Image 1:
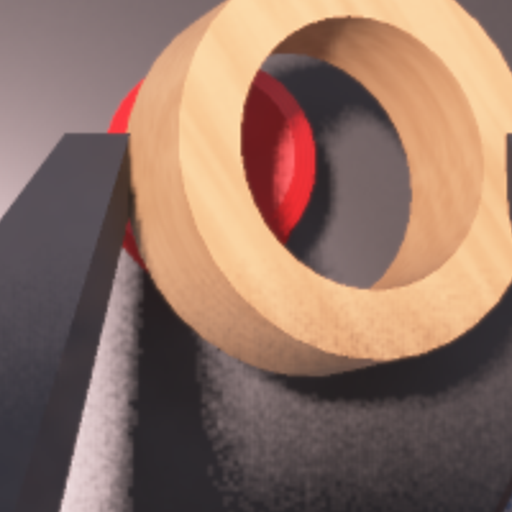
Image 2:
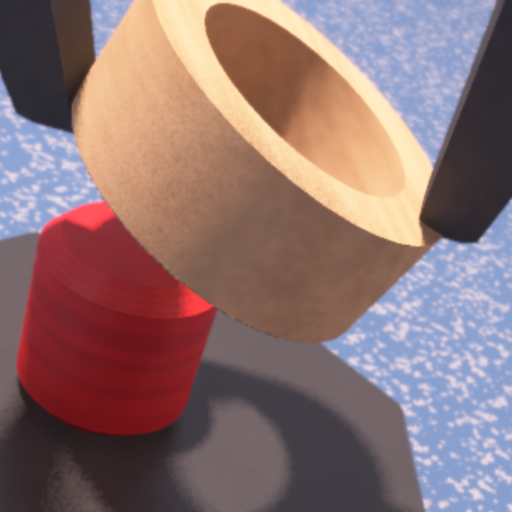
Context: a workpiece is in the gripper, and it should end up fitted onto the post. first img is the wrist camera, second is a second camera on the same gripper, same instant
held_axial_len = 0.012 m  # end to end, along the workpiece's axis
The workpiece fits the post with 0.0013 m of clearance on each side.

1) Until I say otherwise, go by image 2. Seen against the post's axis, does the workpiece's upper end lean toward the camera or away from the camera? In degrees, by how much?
toward, 1°
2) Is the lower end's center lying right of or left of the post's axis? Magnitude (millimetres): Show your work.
Lower end at (221, 207), post at (137, 242)
Gap along the axis ≈ 8.2 mm
Pushed straight on, it lands at (197, 285)
Its miss has a component of 69.0 px right
Scale that way ≈ 10.45 px/mm
Offset = 69.0 / 10.45 = 6.6 mm
=> right, 6.6 mm
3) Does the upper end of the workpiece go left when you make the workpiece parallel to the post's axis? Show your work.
Lower end at (221, 207)
10 mm back along its center line: (293, 118)
If it were straight, that would be at (255, 97)
The difference has a component of 42.4 px right
At about 12.03 px/mm, that's 42.4 / 12.03 = 3.5 mm
Its upper end leans asin(3.5 / 10) = 20° that way, so its lower end points left
=> yes
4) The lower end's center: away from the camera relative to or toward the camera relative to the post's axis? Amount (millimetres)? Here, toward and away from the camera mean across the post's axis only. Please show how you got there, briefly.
Lower end at (221, 207), post at (137, 242)
Gap along the axis ≈ 8.2 mm
Pushed straight on, it lands at (197, 285)
Its miss has a component of 23.1 px toward the camera
Scale that way ≈ 5.31 px/mm
Offset = 23.1 / 5.31 = 4.4 mm
=> toward, 4.4 mm
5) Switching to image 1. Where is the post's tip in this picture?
(210, 155)
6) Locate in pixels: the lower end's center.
(299, 179)
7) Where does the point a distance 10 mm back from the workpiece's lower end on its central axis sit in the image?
(353, 154)
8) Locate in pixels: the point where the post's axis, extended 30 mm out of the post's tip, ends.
(227, 76)
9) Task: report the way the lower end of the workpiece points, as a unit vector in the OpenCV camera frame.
[-0.44, 0.37, 0.82]
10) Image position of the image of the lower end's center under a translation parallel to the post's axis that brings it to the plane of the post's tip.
(291, 196)
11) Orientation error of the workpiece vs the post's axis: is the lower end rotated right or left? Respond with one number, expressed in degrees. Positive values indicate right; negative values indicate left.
-21
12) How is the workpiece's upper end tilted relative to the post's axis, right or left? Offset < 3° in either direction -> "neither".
right
